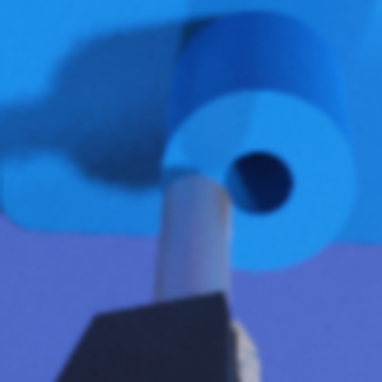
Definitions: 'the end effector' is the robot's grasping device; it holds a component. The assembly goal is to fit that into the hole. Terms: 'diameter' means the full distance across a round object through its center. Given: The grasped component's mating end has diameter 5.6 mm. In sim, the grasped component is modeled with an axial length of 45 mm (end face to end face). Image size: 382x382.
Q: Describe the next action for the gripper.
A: Shift the component 5 mm to the right and 1 mm nearer to the camera. Then slide it straight in.
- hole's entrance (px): [258, 183]
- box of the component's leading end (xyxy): [172, 180, 221, 225]
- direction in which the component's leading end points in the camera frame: [-0.01, -0.53, 0.85]
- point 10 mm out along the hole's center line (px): [259, 237]
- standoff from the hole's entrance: 2 mm
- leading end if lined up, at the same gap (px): [258, 192]
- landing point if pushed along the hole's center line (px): [197, 193]
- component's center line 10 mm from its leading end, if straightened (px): [193, 258]
